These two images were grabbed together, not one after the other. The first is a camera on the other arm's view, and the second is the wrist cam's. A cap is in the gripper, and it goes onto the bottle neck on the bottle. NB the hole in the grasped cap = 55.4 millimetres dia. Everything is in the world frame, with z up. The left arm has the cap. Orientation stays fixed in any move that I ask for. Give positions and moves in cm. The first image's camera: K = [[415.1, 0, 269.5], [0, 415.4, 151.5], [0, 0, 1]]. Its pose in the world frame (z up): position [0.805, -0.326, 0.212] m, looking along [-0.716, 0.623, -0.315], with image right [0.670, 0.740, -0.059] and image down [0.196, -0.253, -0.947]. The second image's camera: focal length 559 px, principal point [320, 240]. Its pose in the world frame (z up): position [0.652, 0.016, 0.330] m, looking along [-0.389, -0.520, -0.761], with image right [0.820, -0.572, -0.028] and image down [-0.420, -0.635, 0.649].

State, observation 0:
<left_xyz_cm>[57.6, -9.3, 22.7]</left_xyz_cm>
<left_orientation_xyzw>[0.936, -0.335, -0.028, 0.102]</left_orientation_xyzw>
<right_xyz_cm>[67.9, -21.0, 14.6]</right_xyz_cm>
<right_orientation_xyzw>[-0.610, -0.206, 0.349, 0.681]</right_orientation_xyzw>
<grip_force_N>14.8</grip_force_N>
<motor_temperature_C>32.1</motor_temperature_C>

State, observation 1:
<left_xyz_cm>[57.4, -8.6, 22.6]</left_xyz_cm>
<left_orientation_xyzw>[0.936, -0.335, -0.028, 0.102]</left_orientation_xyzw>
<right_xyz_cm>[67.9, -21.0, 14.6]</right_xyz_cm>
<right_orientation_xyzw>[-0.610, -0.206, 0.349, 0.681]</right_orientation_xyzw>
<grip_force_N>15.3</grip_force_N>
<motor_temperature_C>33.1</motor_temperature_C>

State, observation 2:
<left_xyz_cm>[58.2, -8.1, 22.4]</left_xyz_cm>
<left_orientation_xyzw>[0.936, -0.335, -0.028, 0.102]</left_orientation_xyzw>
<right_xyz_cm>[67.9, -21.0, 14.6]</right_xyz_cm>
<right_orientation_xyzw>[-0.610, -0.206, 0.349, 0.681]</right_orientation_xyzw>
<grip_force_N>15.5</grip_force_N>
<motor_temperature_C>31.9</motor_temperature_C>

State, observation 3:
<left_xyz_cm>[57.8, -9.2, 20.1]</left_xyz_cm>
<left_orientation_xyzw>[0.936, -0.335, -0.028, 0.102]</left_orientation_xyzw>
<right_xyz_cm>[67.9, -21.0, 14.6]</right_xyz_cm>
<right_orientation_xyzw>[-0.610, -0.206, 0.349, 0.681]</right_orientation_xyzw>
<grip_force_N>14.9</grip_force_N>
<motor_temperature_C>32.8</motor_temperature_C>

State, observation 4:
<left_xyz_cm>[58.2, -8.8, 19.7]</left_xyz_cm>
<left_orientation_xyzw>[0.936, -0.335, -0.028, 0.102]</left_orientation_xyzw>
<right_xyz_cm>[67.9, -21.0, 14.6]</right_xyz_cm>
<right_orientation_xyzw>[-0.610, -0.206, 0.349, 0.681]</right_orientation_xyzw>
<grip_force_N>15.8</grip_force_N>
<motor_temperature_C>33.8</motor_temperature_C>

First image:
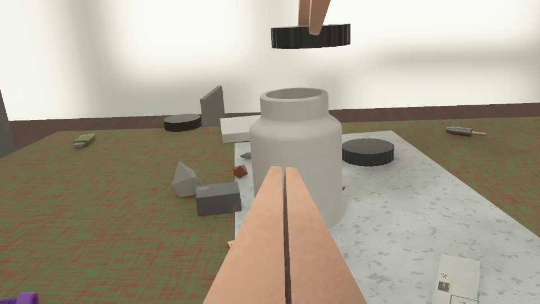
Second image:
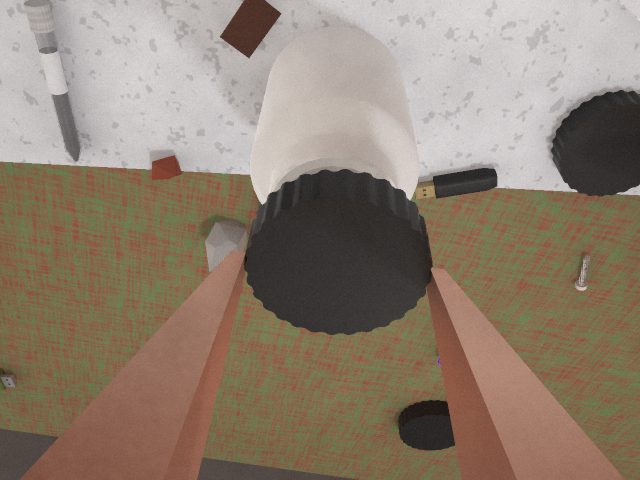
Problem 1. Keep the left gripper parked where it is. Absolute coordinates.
[58.2, -8.8, 19.7]

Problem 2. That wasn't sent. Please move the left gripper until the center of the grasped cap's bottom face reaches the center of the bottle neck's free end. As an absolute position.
[57.2, -9.9, 16.1]

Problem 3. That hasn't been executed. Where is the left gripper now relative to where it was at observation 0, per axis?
[0.6, 0.5, -3.0]
